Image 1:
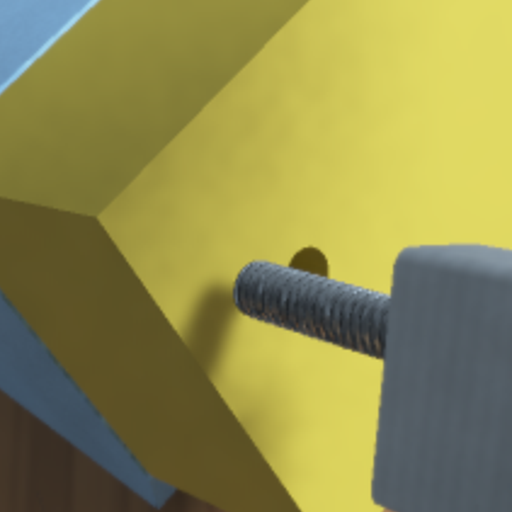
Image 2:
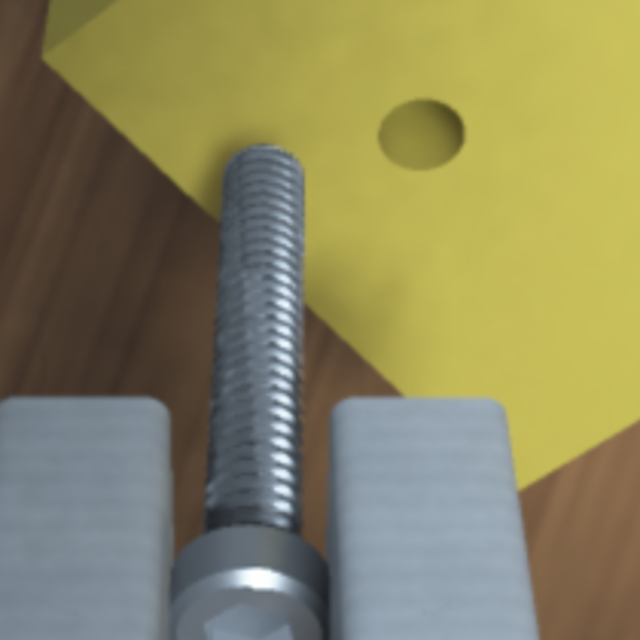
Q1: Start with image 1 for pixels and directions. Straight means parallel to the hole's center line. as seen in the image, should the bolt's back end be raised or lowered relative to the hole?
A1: it should be raised.
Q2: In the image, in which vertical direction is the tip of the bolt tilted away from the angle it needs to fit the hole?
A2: Up
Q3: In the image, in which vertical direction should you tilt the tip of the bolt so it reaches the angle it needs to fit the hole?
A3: Down
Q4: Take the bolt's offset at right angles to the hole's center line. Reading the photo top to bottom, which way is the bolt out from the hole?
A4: Toward the bottom
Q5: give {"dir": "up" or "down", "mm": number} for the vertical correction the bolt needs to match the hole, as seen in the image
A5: {"dir": "up", "mm": 2.5}
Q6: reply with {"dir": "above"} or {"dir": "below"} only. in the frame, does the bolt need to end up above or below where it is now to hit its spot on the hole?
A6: {"dir": "above"}
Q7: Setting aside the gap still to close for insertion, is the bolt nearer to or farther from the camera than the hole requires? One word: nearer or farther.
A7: nearer
